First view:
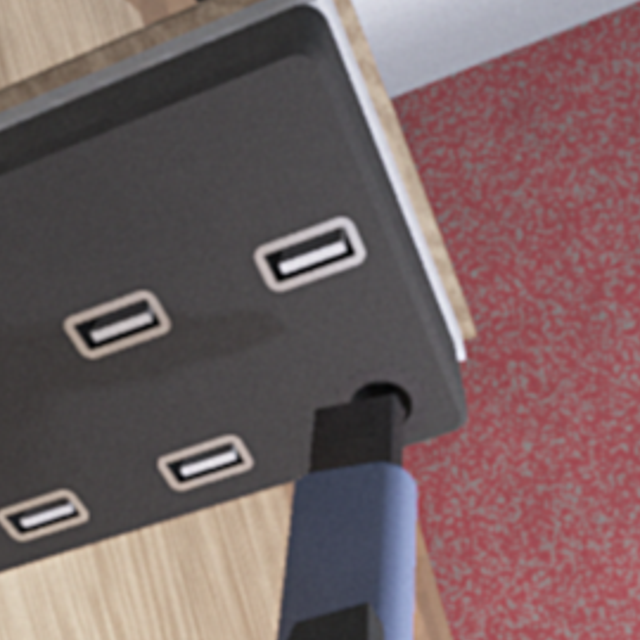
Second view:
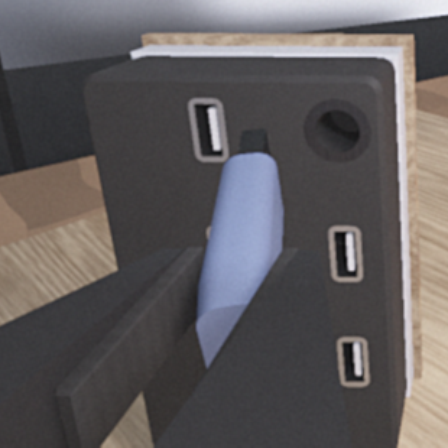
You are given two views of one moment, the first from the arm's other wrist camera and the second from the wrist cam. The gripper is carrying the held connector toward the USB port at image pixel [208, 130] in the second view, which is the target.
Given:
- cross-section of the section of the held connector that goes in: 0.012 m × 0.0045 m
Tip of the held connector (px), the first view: [359, 409]
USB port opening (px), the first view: [309, 255]
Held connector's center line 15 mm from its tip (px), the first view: [353, 503]
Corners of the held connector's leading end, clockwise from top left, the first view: [313, 407], [394, 392], [405, 411], [326, 425]
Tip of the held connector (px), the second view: [258, 155]
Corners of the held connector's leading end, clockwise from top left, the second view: [241, 130], [266, 127], [274, 178], [250, 181]
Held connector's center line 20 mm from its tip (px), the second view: [251, 217]
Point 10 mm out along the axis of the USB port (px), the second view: [186, 146]
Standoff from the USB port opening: 16.1 mm
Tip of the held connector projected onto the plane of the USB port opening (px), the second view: [285, 128]
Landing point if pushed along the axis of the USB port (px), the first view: [358, 347]
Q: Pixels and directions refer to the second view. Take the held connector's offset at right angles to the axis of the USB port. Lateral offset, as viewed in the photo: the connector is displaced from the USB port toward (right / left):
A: Right
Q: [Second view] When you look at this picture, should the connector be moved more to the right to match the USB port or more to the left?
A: left
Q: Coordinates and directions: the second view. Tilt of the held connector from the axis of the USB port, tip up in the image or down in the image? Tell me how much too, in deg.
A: 10.6° up
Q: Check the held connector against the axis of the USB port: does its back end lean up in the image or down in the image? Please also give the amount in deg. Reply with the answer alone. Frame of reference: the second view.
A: 10.6° down
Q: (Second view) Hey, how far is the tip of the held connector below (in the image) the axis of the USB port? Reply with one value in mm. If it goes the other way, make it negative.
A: -0.6
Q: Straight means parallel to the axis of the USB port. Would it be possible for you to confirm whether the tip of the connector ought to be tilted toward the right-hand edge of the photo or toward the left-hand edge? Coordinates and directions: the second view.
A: It ought to be tilted toward the right-hand edge.
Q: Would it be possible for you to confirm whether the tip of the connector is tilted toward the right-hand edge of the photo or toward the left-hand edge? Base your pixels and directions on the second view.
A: It is tilted toward the left-hand edge.
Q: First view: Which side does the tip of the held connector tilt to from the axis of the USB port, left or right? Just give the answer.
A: Right
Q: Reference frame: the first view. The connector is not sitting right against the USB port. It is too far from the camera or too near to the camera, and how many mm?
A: Too far from the camera, by 15.5 mm.
